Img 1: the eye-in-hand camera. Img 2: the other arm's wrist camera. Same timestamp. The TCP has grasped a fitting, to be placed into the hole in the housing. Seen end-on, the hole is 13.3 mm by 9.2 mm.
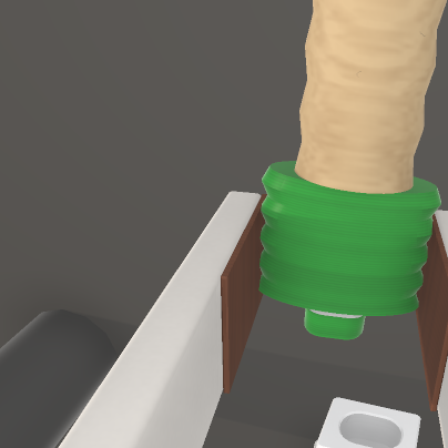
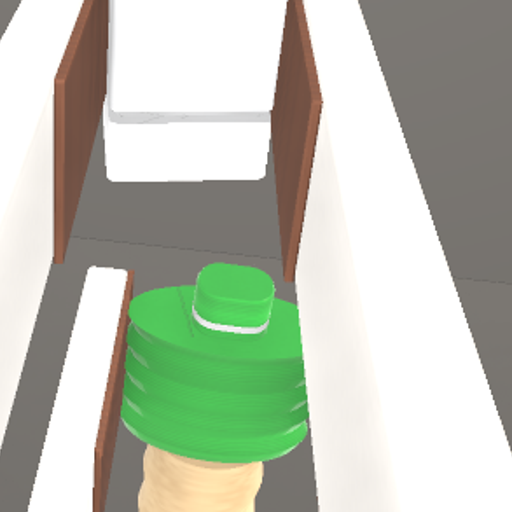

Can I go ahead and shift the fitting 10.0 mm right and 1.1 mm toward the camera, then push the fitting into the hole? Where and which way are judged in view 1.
No. Swing the fitting's back end 2.3° left, pivoting on its leading end. Twist it 11.0° clockwise, as seen from its back end. Then make that move, and slide it straight in.
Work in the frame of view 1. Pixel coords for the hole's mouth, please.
(370, 429)
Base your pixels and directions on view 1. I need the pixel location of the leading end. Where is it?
(333, 327)
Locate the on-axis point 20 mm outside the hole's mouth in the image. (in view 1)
(381, 353)
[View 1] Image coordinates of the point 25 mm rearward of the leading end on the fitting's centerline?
(349, 210)
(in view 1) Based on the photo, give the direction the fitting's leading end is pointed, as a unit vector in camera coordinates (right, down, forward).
[-0.13, 0.88, 0.45]
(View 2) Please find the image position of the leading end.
(236, 281)
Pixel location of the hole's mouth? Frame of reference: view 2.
(180, 146)
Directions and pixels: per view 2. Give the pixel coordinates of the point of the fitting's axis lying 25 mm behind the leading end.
(215, 399)
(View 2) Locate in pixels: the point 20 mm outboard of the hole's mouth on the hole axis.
(170, 261)
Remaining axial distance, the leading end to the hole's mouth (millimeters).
24.0 mm
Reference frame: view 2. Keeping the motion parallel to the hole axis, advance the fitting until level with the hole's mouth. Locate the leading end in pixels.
(253, 146)
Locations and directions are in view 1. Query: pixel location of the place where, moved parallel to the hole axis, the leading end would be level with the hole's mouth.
(325, 420)
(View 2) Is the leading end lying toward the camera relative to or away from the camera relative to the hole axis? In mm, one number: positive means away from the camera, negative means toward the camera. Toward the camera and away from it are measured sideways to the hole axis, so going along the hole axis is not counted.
1.8
